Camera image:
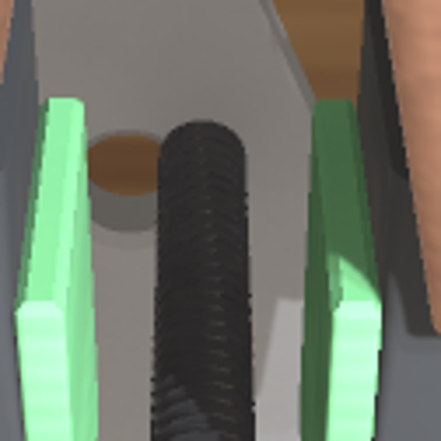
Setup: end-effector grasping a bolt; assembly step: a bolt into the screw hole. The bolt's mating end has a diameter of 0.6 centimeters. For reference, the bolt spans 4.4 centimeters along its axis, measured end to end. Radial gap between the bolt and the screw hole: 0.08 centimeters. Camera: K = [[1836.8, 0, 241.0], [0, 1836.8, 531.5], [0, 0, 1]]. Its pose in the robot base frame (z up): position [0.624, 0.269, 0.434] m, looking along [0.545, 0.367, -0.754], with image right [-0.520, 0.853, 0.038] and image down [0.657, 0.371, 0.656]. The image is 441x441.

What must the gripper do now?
Swing the bolt's tail end 5 degrees toward the viewer, pivoting on its tip. Move the bolt 0.49 cm to the left and 0.29 cm away from the viewer. Then guide it straight in.
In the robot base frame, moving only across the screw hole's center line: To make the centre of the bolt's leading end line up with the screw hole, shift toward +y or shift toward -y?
-y
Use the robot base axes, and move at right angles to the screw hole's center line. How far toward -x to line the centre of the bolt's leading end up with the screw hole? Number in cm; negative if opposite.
-0.50
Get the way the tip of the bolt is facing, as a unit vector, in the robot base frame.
[-0.09, -0.03, -1.00]
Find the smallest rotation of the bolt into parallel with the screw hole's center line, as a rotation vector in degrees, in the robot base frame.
[2, -5, 0]
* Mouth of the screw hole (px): (128, 191)
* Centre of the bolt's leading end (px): (202, 155)
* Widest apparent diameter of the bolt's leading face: 87 px
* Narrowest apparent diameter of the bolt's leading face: 72 px
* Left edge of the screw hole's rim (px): (72, 191)
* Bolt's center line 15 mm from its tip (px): (202, 300)
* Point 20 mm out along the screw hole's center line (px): (126, 366)
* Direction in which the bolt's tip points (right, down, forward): [-0.02, -0.72, 0.69]
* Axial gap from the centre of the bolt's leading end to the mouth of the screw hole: 0.04 cm
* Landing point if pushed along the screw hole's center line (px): (202, 152)
